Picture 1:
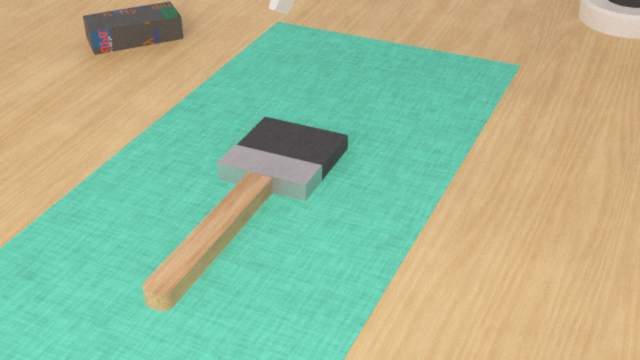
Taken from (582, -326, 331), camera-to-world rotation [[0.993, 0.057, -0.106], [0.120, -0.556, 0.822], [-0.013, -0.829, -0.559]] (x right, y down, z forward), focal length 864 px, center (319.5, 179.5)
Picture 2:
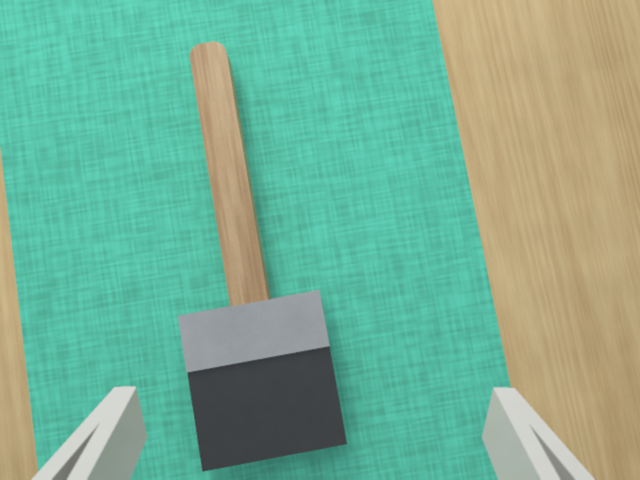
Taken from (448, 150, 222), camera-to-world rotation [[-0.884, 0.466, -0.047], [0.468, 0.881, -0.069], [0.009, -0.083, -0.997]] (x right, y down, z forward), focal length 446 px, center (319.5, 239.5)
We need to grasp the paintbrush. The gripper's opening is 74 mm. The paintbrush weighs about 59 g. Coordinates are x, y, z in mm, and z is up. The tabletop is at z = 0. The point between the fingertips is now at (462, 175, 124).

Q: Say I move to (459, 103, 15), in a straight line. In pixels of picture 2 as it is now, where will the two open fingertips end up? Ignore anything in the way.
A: (170, 200) and (327, 201)

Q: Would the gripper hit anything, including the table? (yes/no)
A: no

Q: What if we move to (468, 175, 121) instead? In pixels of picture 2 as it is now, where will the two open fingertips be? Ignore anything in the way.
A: (124, 420) and (459, 421)

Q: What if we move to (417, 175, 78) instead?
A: (322, 302) and (551, 303)

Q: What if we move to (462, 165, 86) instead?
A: (176, 344) and (422, 344)

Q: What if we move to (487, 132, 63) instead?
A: (90, 284) and (299, 285)

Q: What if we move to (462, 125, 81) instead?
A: (124, 227) and (357, 229)

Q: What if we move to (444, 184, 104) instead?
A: (250, 388) and (535, 389)
